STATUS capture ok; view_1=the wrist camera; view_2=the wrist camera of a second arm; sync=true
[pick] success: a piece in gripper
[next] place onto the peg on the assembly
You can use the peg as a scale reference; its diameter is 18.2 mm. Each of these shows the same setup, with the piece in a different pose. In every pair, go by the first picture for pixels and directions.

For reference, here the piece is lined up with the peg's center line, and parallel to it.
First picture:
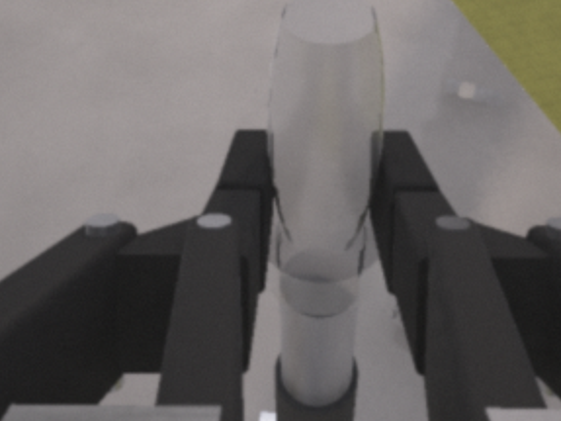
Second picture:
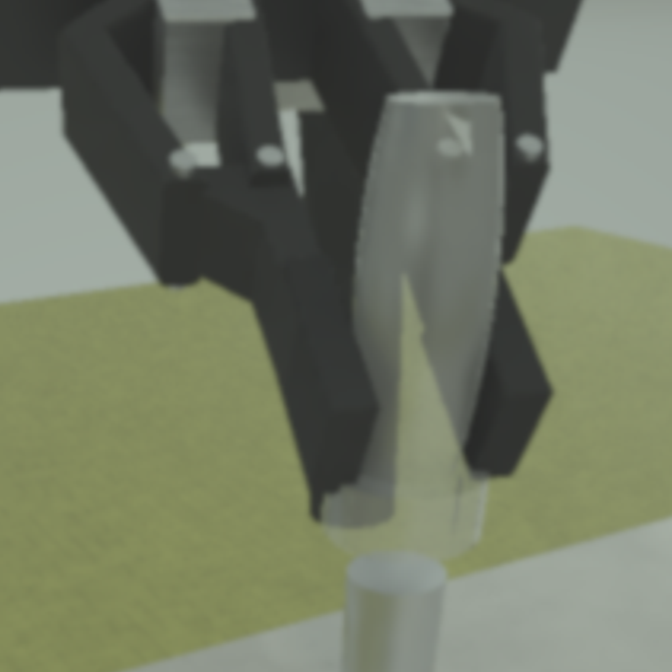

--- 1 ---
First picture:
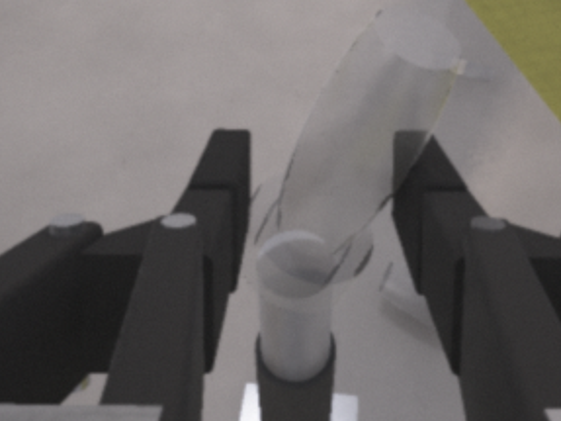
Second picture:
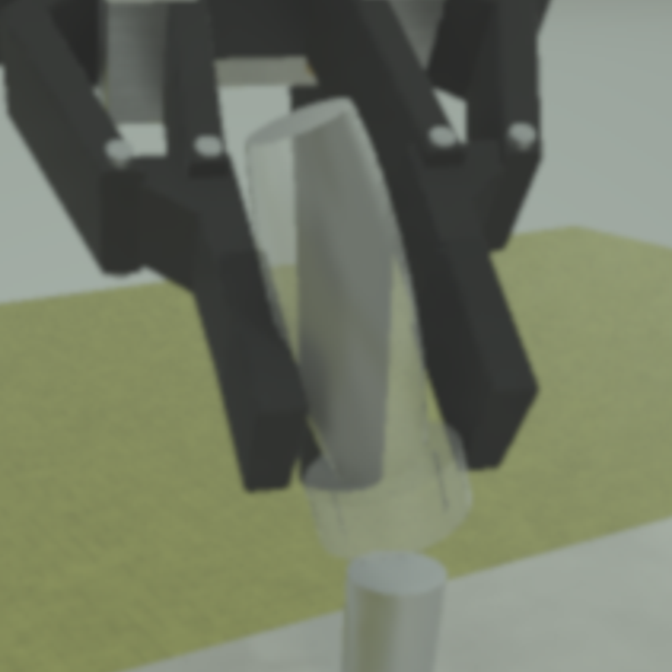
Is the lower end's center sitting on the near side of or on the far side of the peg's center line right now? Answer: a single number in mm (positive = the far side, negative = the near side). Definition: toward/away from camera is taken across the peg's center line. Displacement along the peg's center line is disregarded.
-3.6
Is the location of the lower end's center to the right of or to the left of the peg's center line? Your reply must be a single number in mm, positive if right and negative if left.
-0.1
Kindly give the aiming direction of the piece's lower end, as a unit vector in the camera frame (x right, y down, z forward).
[-0.32, 0.74, 0.59]

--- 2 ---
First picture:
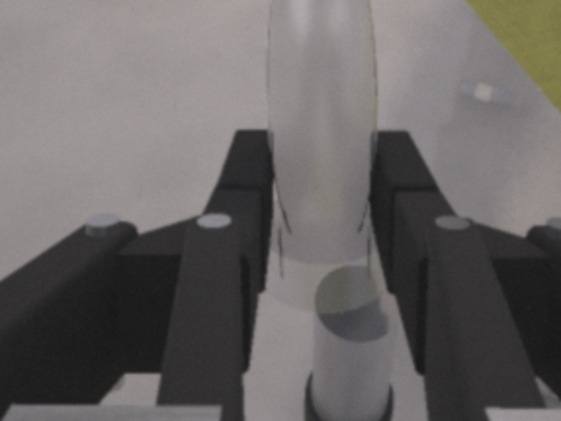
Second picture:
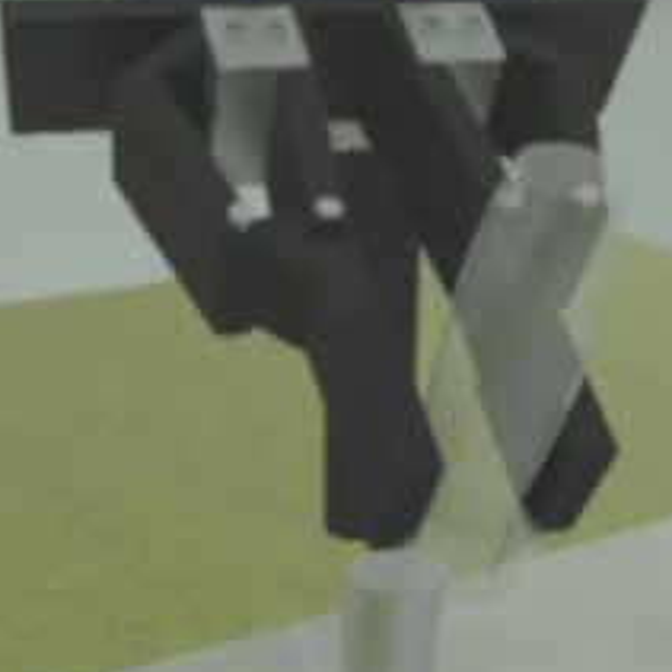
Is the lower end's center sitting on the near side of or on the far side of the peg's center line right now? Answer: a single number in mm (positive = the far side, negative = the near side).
3.8
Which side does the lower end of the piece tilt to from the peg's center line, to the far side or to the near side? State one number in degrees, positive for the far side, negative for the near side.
-17
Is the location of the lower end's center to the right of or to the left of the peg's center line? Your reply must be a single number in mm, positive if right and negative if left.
-7.3
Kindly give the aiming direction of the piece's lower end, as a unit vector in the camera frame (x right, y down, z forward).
[0.03, 0.95, 0.32]
